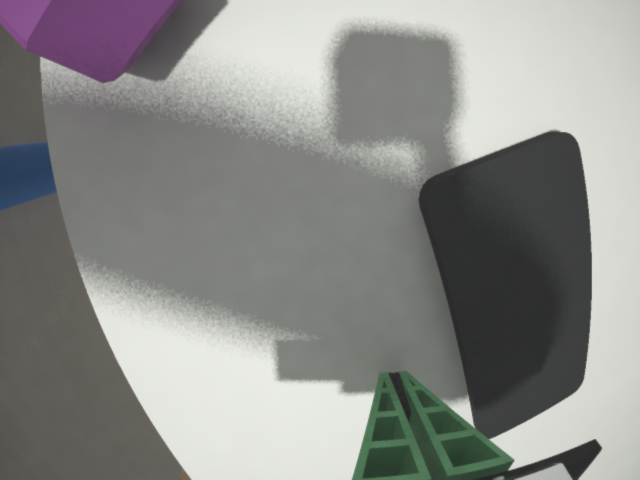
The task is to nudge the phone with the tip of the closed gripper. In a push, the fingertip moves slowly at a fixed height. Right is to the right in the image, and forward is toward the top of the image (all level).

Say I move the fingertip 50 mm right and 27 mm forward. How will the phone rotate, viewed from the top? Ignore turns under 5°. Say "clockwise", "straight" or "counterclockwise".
clockwise
